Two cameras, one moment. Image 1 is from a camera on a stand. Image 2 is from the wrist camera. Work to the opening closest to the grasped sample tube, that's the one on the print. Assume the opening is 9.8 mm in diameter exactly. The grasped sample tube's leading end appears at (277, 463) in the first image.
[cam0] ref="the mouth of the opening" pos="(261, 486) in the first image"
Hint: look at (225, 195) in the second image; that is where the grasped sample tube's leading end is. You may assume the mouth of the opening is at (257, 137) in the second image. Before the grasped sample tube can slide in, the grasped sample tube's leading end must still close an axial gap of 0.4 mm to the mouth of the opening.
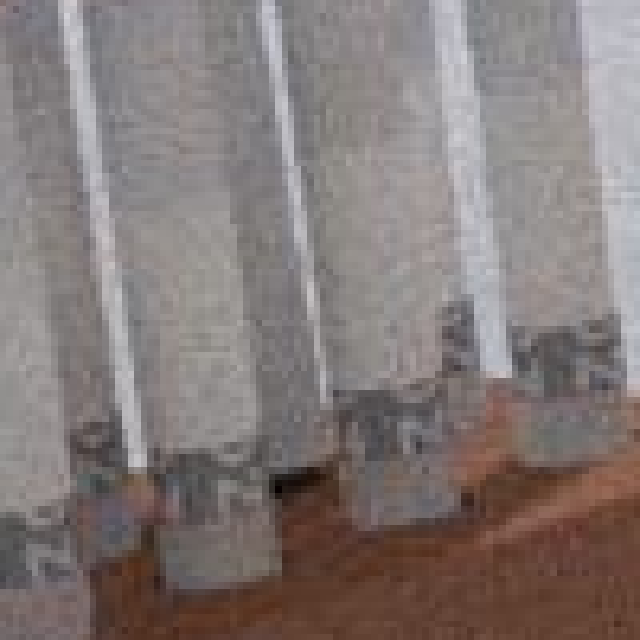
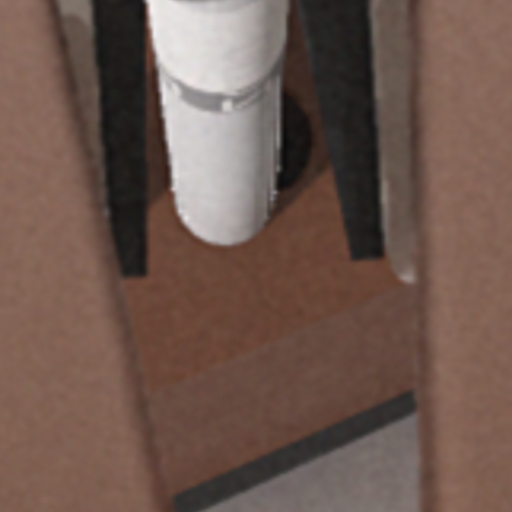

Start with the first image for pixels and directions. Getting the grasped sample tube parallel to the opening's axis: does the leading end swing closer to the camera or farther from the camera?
farther
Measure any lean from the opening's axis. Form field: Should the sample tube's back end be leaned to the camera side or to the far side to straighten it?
The back end should be leaned 3° to the camera side.
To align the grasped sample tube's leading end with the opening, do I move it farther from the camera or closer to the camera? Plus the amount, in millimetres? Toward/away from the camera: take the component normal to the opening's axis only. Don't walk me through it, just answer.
closer, 5.6 mm
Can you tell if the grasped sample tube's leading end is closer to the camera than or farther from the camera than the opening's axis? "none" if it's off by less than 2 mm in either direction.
farther
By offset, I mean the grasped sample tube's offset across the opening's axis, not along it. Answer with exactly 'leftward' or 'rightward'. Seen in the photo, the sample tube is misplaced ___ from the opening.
rightward
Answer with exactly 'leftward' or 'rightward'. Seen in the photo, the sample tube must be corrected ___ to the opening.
leftward
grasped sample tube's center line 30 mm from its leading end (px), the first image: (218, 87)
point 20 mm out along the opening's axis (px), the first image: (225, 237)
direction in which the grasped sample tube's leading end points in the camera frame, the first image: [0.19, 0.93, 0.30]
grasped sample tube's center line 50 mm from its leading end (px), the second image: (219, 38)
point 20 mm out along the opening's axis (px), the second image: (257, 66)
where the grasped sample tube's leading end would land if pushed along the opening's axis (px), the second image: (225, 196)
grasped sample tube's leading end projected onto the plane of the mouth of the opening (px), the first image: (277, 467)
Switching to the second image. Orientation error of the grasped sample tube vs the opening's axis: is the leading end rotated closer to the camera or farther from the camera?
farther
